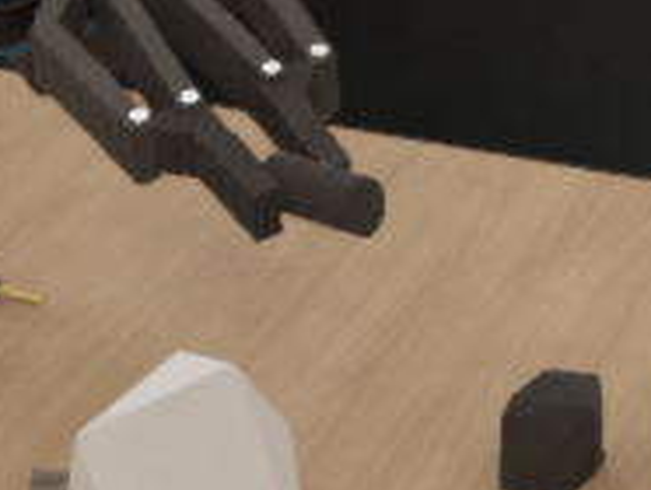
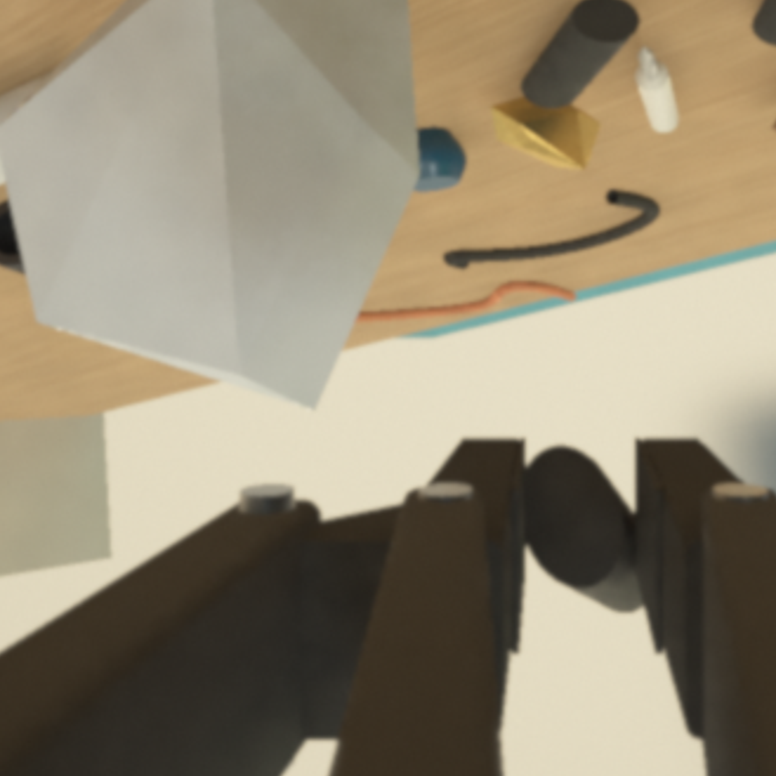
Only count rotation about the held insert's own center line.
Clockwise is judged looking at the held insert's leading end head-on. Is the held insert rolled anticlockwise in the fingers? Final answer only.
no
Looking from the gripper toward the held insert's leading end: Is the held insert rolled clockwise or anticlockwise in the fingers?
anticlockwise
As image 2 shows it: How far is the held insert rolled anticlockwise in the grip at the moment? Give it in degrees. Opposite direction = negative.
18
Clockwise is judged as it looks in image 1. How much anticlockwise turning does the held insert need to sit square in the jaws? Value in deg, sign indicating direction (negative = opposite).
18
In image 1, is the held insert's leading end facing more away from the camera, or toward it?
toward
